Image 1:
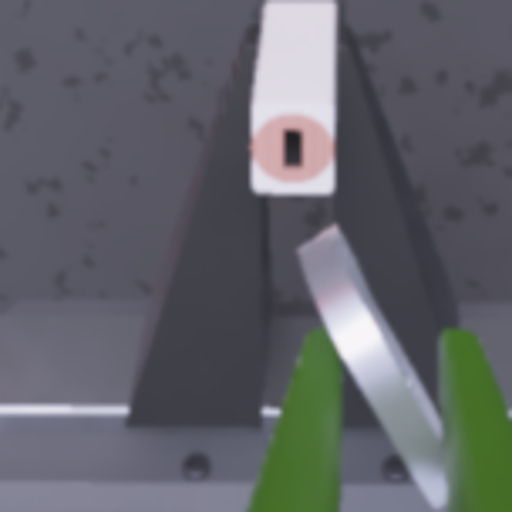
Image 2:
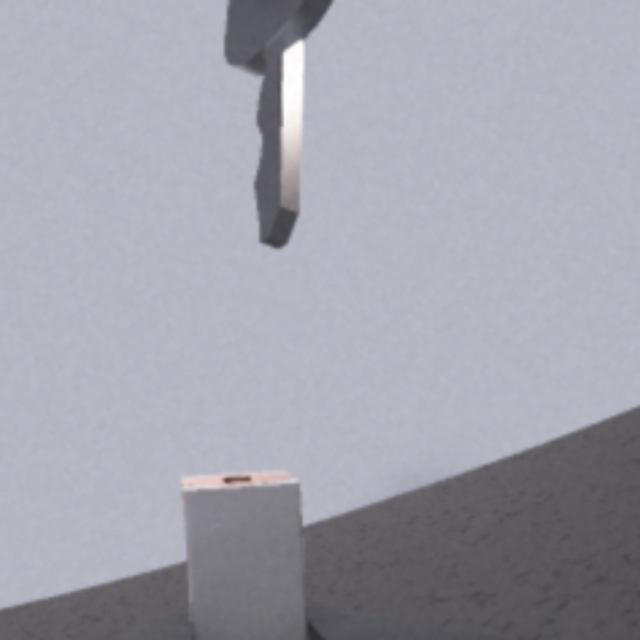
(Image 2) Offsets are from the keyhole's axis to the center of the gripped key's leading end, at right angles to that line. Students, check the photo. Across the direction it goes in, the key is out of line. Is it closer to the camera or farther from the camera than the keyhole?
Farther
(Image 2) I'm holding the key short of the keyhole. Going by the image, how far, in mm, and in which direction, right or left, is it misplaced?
5.7 mm, right
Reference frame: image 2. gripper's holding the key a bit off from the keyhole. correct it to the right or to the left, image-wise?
to the left
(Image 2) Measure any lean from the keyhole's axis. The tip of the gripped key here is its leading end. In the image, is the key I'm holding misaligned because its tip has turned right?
No
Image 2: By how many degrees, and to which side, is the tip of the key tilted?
6° to the left
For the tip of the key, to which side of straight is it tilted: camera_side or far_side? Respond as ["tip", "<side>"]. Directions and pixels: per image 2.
["tip", "camera_side"]
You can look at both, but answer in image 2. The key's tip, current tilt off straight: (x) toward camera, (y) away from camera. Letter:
x
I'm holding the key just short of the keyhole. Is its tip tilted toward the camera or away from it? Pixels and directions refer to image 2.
Toward the camera.
